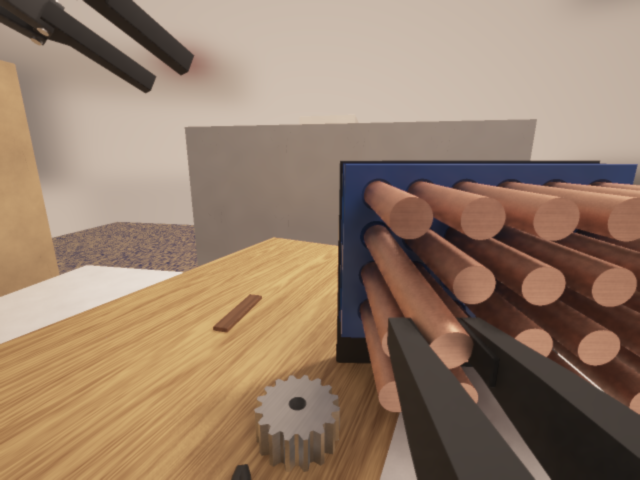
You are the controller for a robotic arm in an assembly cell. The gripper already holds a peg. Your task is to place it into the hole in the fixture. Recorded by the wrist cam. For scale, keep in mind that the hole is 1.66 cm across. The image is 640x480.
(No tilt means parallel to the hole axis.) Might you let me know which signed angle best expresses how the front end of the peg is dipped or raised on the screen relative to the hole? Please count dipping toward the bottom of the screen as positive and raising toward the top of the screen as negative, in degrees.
-9°

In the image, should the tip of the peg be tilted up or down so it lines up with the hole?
down

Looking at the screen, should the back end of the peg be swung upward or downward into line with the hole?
upward

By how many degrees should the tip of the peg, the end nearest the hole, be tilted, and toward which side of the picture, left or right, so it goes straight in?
6° to the right

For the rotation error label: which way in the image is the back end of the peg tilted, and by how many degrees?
Right, 6°

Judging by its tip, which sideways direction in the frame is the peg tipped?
Left
